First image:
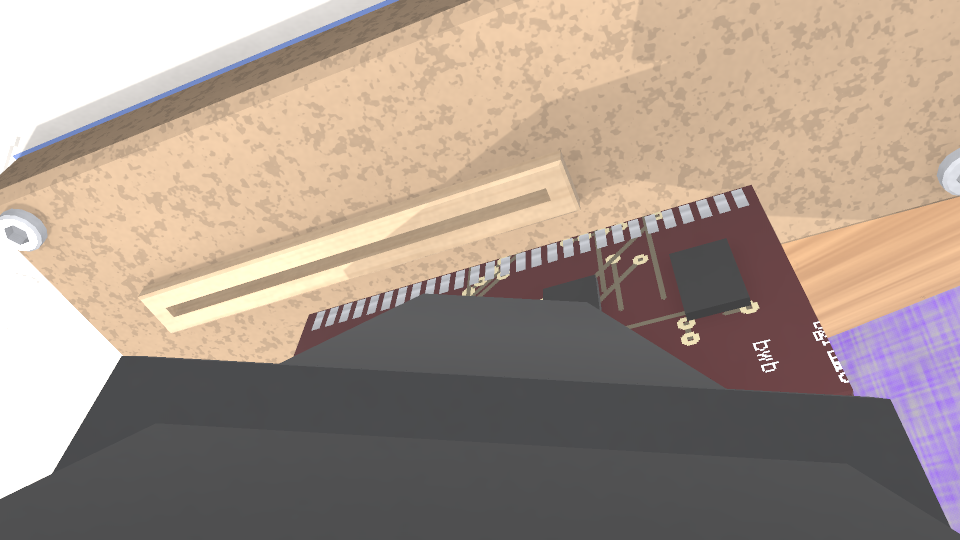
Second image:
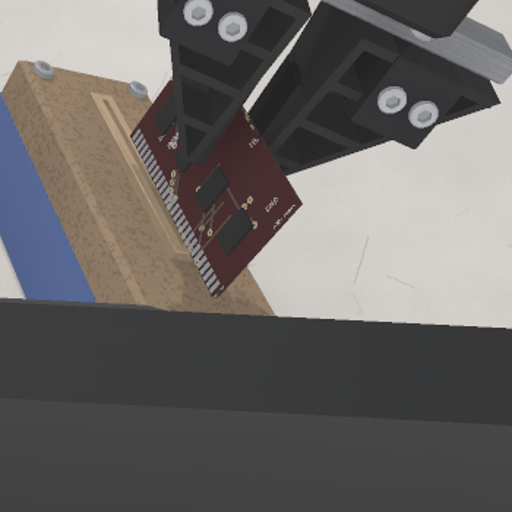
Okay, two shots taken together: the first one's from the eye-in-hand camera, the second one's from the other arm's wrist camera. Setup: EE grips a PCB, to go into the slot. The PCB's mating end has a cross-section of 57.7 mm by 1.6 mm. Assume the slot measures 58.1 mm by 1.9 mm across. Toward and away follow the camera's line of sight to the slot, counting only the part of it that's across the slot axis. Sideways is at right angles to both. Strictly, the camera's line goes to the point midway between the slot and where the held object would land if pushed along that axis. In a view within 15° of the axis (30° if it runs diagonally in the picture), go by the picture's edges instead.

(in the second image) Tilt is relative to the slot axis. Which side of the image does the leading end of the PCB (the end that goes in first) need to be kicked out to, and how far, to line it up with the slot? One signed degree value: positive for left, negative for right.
-2°
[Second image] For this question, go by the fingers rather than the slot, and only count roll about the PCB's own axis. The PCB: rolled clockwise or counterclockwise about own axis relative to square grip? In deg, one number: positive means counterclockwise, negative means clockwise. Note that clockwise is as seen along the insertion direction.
23
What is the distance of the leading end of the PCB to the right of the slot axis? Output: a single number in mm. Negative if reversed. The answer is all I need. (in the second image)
12.8
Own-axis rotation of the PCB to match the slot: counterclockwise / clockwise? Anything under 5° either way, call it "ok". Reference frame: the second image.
ok
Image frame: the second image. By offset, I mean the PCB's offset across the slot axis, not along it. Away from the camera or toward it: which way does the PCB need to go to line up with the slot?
away
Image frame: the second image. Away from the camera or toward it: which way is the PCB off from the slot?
toward
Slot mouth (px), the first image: (343, 258)
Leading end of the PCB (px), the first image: (514, 258)
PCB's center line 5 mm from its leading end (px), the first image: (513, 283)
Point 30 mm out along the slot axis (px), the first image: (283, 438)
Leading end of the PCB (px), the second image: (170, 212)
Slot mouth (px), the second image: (142, 168)
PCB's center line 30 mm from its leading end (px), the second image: (241, 123)
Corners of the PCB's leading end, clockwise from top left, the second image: (130, 138), (135, 139), (215, 296), (210, 295)
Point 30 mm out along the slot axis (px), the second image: (202, 79)
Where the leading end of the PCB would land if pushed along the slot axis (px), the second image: (161, 226)
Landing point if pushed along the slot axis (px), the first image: (515, 236)
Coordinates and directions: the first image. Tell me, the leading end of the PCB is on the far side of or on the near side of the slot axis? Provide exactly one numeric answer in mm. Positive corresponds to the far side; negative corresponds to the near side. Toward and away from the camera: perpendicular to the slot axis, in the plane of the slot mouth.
-8.9
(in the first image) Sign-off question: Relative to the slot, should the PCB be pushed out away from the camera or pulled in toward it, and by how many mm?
Out away from the camera, 8.9 mm
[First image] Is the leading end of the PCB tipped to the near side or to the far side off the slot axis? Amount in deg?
Far side, 2°
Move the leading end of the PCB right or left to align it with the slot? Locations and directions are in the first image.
Left
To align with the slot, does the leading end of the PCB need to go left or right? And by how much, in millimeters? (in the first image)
Left, 21.6 mm
